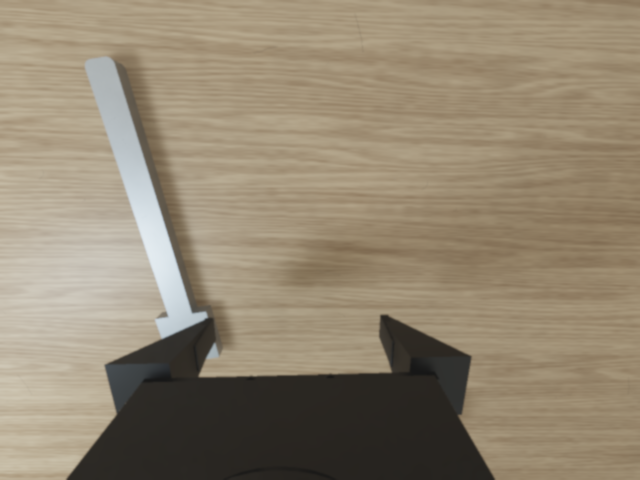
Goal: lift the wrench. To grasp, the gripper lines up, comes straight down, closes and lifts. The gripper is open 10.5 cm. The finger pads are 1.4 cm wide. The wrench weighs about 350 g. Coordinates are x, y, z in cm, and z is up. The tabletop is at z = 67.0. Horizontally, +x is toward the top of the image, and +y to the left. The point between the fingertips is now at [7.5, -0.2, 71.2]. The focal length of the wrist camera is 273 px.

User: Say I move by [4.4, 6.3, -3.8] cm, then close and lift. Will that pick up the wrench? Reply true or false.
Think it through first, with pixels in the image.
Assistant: Open fingertips: [138, 246] and [284, 244]
Their height above the table: 0.4 cm
Way in: clear.
The fingers overlap it by 0.6 cm from their tips.
Width at the pads: 1.7 cm
Once gripped, the pads press on it head-on.
Weight: about 350 g
Center of mass: [161, 243], 0.2 cm horizontally from the middle of where it's gripped
The pads can hold that.
Answer: true
